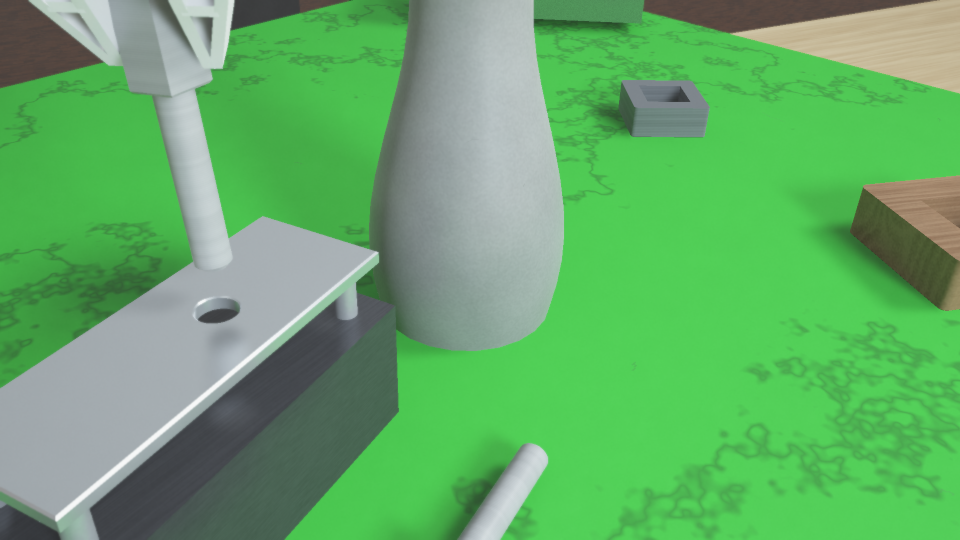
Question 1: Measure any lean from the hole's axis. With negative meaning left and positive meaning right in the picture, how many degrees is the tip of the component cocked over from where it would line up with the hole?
3°

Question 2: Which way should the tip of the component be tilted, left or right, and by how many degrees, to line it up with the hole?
Left, 3 degrees

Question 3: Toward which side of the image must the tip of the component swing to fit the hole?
Left

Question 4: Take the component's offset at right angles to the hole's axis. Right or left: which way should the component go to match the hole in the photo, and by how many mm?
Left, 1 mm

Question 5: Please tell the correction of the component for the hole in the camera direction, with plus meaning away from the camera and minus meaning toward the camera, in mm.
-3 mm

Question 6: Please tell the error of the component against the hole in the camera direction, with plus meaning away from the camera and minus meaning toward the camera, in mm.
+3 mm

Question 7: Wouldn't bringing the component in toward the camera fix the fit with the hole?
Yes

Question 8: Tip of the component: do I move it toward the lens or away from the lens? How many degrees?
Away from the lens, 6°
